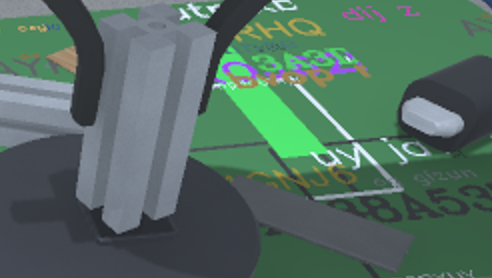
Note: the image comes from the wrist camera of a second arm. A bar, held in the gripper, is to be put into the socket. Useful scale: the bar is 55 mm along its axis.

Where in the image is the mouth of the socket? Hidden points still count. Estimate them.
[126, 211]
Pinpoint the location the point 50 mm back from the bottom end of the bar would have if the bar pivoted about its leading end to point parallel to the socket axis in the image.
[152, 44]
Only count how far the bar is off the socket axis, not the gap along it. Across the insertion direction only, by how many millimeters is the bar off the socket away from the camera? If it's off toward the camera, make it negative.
-3 mm
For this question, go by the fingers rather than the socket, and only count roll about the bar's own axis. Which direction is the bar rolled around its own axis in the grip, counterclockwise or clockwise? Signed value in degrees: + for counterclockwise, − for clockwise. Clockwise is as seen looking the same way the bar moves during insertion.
21.0
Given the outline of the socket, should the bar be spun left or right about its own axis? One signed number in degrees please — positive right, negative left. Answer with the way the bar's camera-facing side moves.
-21.0
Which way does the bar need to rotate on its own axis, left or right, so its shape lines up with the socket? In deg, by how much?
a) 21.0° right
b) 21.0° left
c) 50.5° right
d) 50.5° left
b
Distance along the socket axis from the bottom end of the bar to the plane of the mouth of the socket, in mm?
5 mm
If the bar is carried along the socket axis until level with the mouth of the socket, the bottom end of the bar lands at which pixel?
[122, 216]
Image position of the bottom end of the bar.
[124, 204]
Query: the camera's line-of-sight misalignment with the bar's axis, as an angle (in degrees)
54.0°
